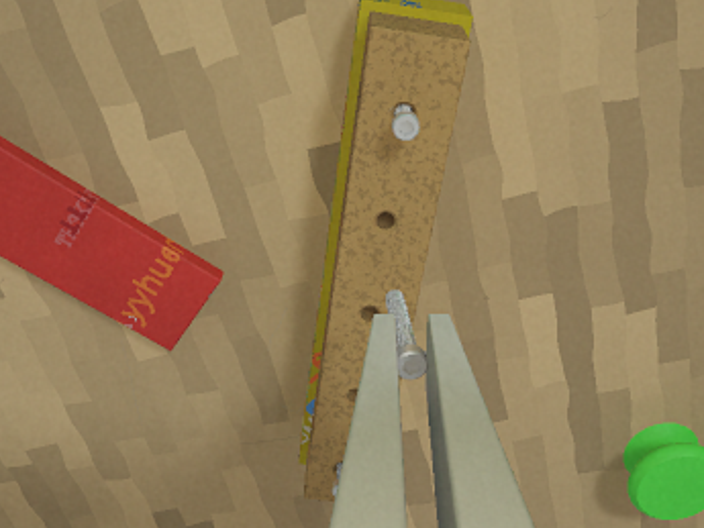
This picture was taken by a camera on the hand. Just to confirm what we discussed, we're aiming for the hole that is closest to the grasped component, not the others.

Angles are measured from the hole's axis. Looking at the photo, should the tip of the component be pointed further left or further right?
It should be pointed further right.
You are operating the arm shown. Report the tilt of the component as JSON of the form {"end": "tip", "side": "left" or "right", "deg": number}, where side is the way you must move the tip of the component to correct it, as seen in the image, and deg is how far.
{"end": "tip", "side": "right", "deg": 4}
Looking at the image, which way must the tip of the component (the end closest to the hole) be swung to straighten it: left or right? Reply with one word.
right
